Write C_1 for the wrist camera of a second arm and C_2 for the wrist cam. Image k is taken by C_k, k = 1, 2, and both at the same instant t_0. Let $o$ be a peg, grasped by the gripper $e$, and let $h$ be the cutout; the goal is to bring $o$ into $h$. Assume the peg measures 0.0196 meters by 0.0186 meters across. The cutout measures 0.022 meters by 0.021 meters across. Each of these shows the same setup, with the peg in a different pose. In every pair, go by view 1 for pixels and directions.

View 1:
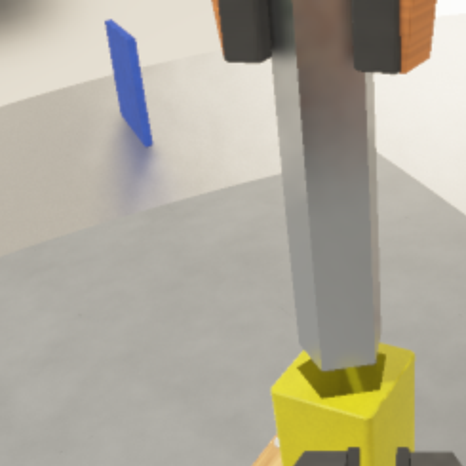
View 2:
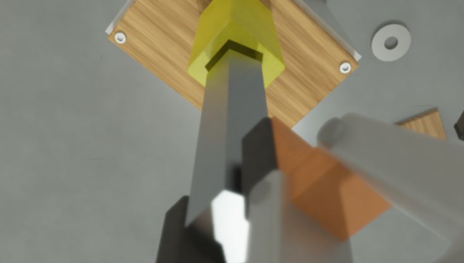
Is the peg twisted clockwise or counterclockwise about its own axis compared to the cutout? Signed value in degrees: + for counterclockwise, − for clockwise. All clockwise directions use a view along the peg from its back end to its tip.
0
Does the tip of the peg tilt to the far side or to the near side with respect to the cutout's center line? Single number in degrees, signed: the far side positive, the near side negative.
0
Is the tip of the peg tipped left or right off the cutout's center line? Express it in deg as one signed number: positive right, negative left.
0
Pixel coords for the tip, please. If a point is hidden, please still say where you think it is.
(342, 345)

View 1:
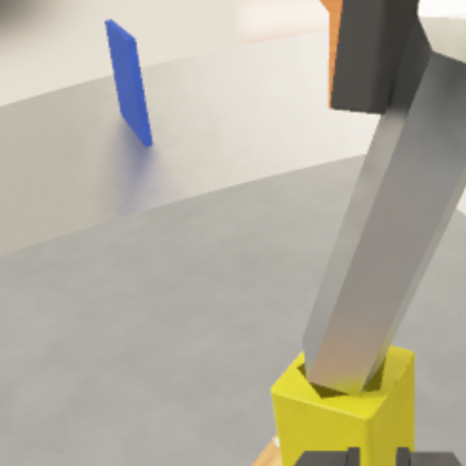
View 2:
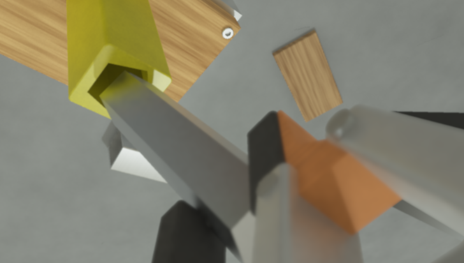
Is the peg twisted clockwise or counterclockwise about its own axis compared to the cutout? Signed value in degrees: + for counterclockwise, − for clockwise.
-19
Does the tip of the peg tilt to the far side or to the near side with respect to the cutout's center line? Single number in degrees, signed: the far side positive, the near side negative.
14
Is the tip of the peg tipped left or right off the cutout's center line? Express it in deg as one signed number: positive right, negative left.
-17
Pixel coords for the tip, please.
(339, 361)

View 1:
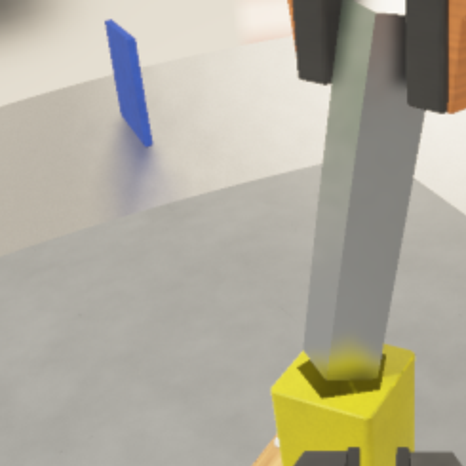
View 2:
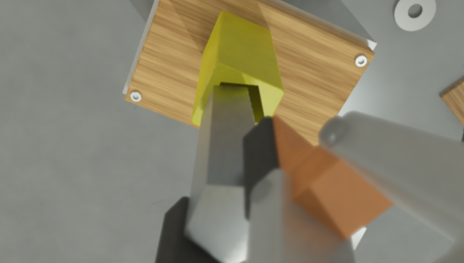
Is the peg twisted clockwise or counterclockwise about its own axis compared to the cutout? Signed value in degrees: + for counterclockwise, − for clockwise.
1
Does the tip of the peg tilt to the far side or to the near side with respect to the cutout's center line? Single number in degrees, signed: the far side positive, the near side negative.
2
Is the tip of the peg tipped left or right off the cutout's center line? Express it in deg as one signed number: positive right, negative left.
-9
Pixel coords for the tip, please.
(345, 357)

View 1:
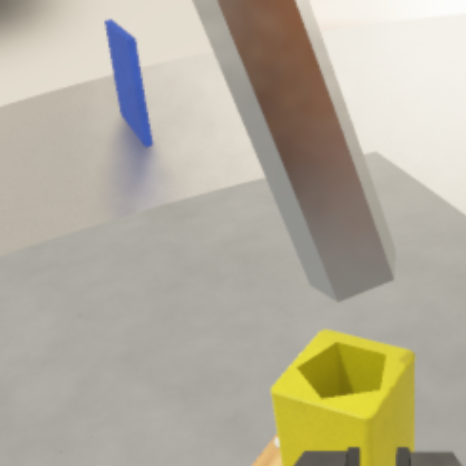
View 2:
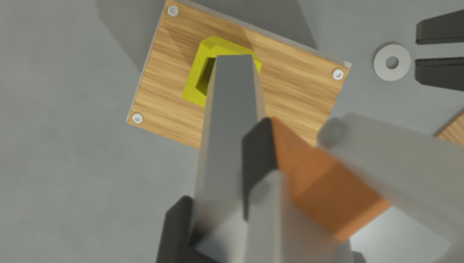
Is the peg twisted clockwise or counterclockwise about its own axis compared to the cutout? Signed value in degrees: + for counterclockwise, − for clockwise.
4
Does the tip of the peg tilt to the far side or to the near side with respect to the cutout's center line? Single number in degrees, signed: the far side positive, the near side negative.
-2
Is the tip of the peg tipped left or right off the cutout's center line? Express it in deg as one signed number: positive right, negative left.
15
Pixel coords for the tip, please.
(356, 273)

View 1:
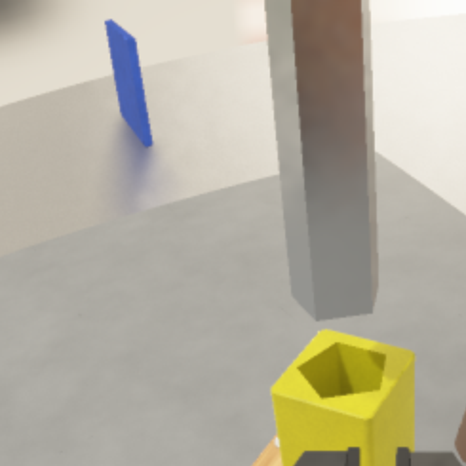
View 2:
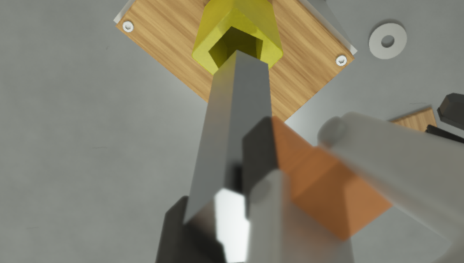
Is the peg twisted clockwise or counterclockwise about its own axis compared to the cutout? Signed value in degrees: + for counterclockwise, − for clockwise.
0
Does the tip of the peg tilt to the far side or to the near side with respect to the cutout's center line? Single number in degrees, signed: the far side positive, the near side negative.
-1
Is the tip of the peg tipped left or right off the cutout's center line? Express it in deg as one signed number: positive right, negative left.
0
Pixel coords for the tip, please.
(337, 297)

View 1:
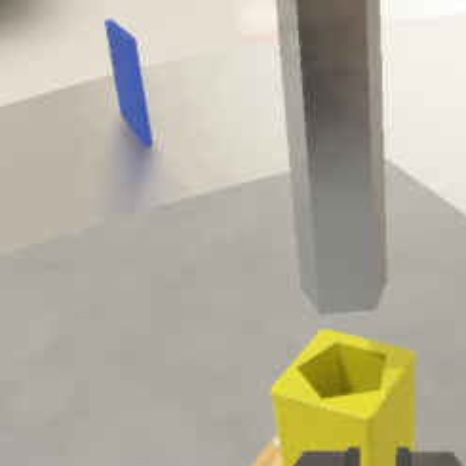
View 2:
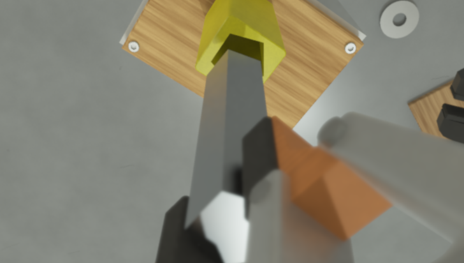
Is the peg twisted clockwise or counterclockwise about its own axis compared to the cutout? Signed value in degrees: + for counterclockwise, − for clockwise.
-5
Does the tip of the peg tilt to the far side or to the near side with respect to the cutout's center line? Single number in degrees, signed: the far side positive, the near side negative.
0
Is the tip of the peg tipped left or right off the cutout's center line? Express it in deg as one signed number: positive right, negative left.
0
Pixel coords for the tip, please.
(345, 291)
